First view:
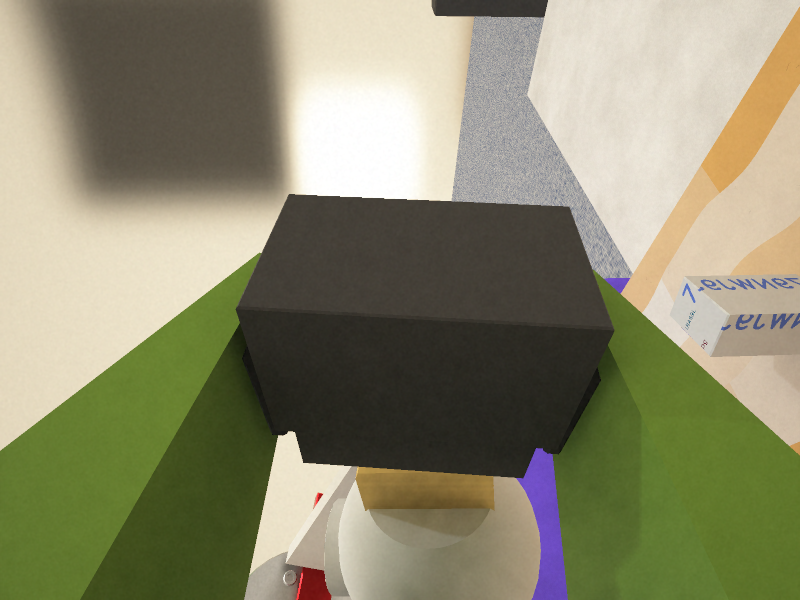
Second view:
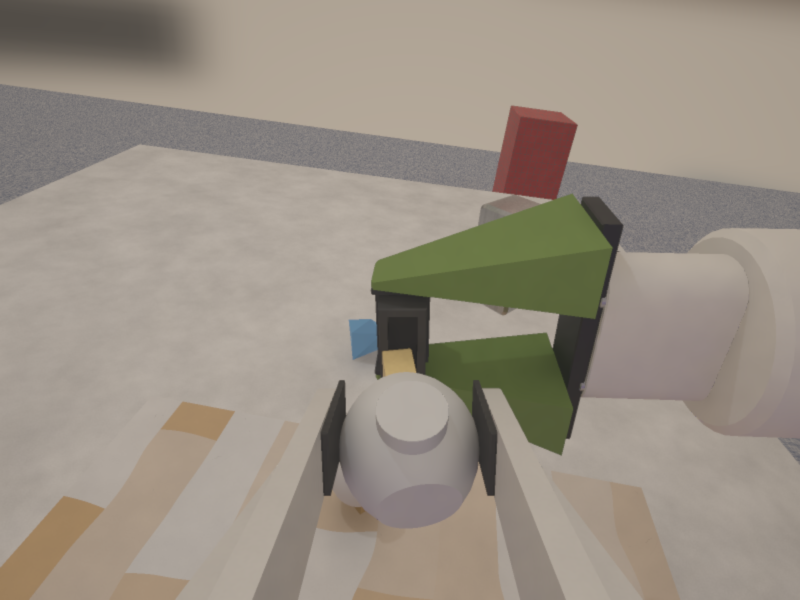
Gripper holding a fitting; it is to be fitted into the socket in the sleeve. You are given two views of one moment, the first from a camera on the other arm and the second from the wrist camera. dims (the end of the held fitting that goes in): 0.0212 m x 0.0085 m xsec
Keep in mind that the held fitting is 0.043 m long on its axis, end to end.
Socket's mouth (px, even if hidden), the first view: (414, 419)
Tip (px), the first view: (423, 450)
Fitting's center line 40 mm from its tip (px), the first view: (443, 573)
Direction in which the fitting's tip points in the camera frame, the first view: [-0.14, -0.82, -0.55]
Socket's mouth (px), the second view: (402, 345)
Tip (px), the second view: (396, 372)
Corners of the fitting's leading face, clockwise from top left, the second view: (382, 351), (409, 348), (409, 392), (384, 394)
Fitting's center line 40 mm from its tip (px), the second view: (417, 497)
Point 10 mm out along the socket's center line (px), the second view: (402, 365)
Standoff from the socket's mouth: 11.5 mm
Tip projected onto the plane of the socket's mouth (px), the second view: (397, 349)
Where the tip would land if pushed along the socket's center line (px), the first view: (426, 409)
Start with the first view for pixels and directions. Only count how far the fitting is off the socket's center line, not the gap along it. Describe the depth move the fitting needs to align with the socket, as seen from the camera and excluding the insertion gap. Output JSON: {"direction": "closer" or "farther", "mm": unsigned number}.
{"direction": "closer", "mm": 1.8}
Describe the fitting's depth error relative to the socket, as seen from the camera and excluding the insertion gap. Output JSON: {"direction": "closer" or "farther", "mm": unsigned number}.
{"direction": "farther", "mm": 1.8}
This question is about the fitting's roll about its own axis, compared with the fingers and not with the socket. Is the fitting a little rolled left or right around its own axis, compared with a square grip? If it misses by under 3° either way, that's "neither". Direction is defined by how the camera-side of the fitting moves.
neither
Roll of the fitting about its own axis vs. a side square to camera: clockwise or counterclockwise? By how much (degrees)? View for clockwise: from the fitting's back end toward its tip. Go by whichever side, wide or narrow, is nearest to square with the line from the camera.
Counterclockwise, 10°
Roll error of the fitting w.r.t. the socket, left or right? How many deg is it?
0°
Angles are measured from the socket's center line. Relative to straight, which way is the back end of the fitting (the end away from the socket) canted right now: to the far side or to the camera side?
Camera side
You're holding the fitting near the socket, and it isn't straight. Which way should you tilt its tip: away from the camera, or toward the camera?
toward
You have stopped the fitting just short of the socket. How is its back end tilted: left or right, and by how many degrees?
Right, 9°
